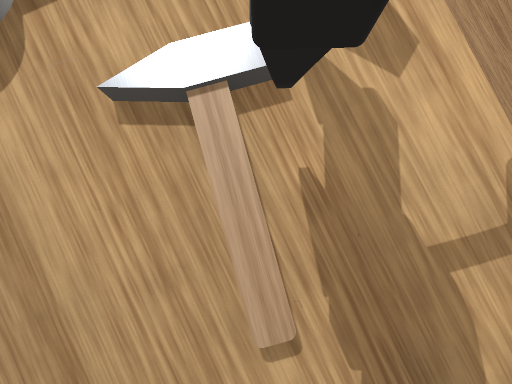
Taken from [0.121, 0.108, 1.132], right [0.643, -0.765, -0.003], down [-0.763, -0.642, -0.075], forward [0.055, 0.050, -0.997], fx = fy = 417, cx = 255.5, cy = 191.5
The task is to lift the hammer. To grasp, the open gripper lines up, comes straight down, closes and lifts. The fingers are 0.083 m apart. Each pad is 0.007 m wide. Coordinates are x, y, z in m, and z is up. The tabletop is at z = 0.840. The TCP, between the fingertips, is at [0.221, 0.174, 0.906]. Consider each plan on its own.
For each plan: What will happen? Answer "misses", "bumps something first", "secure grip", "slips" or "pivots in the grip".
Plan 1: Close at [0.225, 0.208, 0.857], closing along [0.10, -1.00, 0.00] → slips
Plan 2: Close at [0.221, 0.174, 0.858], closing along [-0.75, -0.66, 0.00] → slips
